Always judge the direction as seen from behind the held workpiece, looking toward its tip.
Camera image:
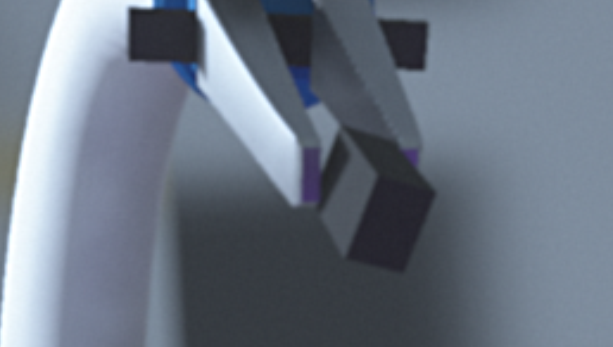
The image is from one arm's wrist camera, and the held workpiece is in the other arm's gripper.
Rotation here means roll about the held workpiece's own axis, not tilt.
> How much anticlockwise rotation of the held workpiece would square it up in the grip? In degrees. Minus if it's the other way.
-17
